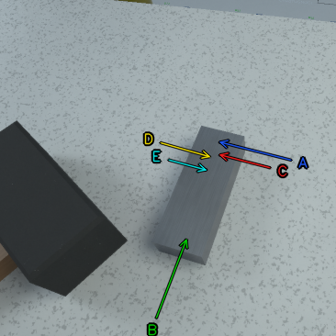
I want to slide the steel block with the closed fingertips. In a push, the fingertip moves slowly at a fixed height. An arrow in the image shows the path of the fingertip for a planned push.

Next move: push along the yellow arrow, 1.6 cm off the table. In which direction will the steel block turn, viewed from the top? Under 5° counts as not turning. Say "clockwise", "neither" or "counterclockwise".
clockwise
